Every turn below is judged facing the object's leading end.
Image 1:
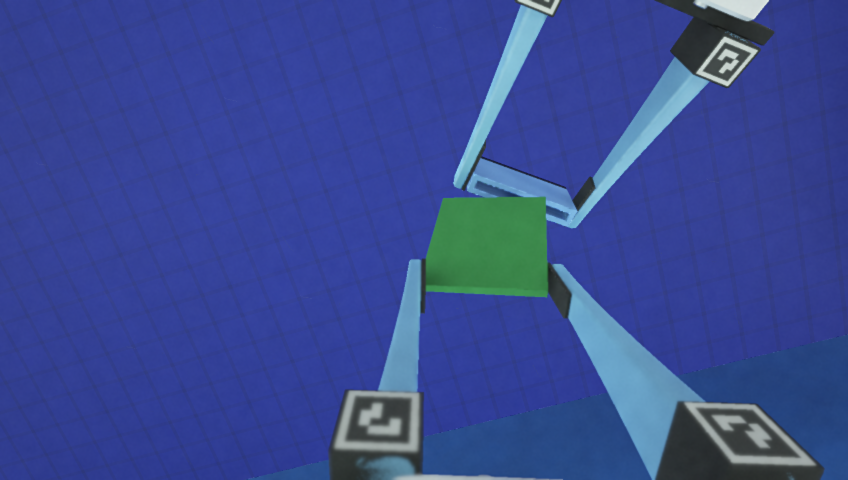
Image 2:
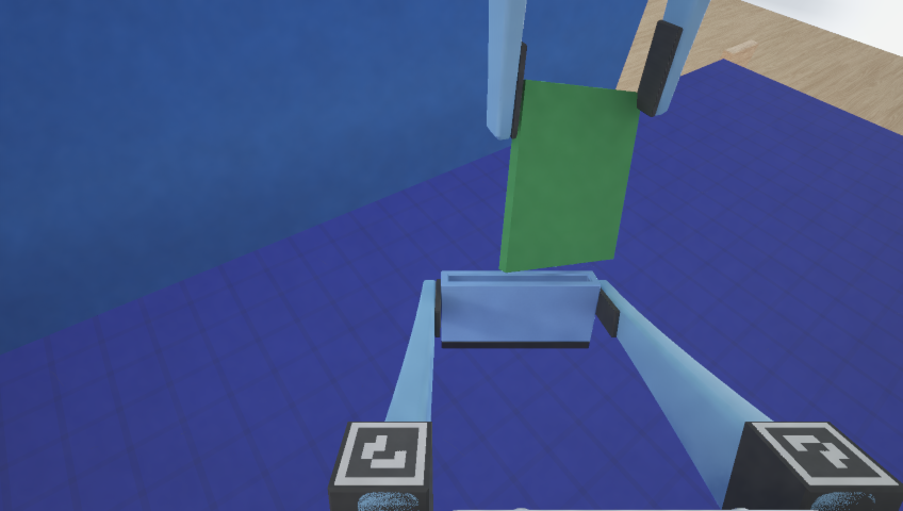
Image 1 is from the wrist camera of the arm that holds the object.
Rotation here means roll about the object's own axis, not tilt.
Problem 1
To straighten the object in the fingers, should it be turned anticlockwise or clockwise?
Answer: anticlockwise
